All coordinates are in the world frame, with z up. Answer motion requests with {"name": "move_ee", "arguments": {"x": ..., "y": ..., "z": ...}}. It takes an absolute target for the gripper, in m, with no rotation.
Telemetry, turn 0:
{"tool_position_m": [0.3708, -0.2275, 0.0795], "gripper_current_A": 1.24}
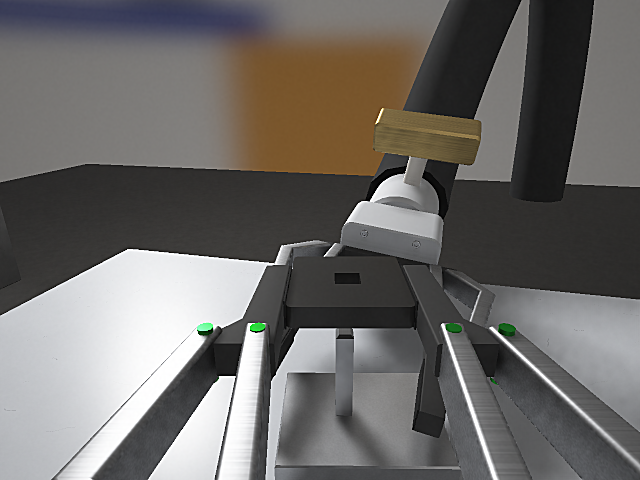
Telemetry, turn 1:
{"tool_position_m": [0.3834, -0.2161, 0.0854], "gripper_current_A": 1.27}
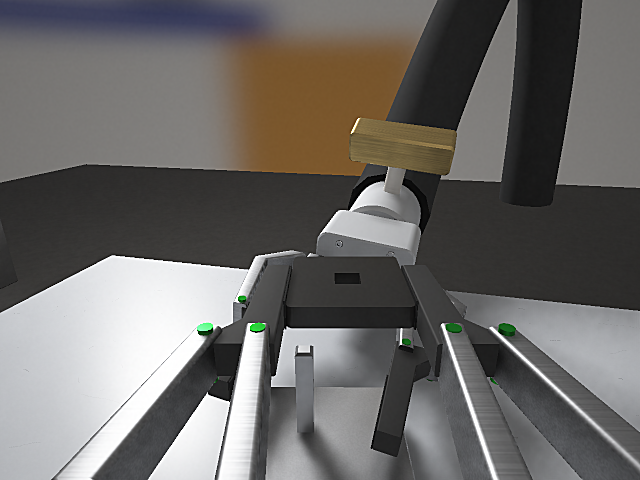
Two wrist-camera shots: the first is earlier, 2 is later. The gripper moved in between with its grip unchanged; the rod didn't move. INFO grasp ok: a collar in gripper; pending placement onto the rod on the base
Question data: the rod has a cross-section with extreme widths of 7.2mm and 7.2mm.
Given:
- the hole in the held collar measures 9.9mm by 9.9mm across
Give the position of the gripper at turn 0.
[0.3708, -0.2275, 0.0795]

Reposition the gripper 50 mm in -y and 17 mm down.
{"name": "move_ee", "arguments": {"x": 0.3834, "y": -0.2661, "z": 0.0684}}
